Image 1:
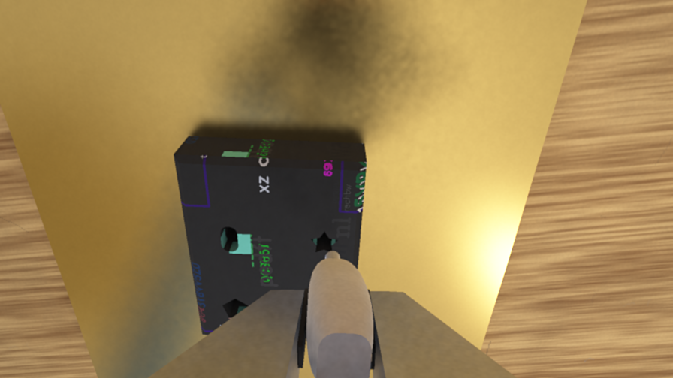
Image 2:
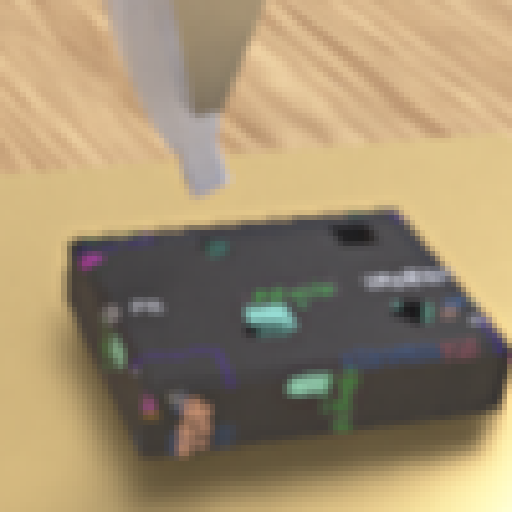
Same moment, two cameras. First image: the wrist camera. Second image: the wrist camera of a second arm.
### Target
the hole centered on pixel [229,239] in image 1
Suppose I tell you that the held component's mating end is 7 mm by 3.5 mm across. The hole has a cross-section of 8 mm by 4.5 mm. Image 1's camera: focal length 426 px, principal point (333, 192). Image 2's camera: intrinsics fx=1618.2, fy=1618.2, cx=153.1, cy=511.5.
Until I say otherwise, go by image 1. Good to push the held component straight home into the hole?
Not yet. Tilt the held component's rear end 22° farther from the camera, pivoting on its tip. Twist it 2° counterclockwise, as seen from its rear end. Shift the held component 26.4 mm left and 6.3 mm farther from the camera. Then push it straight in.
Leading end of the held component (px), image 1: (331, 264)
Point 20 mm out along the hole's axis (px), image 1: (208, 292)
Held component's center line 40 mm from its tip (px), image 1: (341, 346)
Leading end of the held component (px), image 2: (210, 187)
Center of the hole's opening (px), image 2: (267, 328)
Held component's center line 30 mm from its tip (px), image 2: (153, 23)
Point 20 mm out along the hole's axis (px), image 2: (282, 213)
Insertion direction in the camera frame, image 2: [-0.06, 0.78, 0.63]
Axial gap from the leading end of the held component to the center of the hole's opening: 10.3 mm
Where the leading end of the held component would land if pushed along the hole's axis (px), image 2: (204, 242)
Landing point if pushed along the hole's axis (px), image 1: (332, 239)

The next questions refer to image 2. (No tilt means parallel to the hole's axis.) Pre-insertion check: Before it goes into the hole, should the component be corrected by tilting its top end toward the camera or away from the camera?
Its top end should be tilted 7° away from the camera.

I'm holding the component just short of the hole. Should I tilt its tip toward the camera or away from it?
Toward the camera.
